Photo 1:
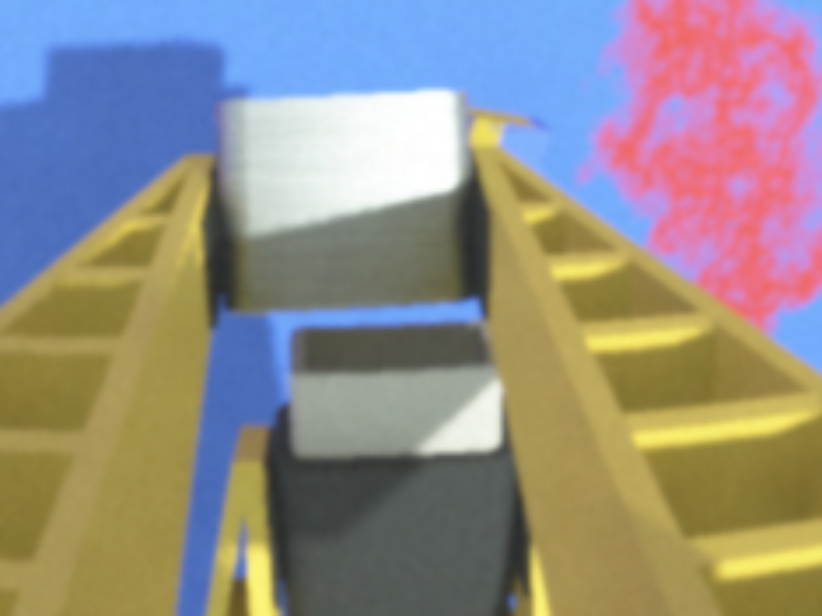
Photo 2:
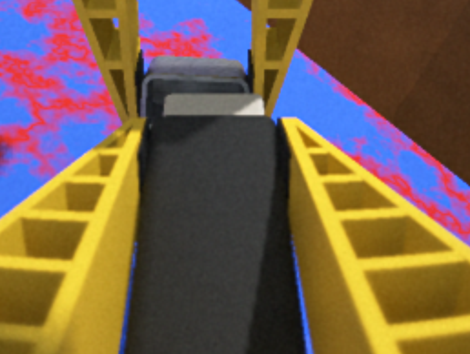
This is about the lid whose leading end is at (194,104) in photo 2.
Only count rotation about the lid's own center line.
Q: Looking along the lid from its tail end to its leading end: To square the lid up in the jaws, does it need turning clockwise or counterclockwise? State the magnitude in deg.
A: Clockwise, 3°
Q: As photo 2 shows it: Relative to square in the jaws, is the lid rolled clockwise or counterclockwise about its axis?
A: Clockwise
